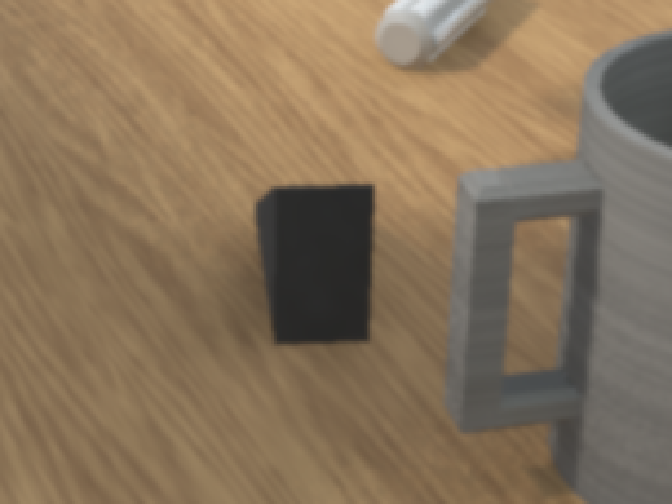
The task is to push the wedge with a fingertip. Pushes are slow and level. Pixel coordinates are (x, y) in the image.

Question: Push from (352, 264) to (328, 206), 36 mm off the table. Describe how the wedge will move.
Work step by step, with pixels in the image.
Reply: In the image, it goes mostly up.
The center of mass is at (313, 243). Projected to the push's height, it's at (314, 173).
The push's line passes through the center of mass.
Pushing up, through the center of mass, slides it with almost no turn.
Answer: It slides along with almost no turn.
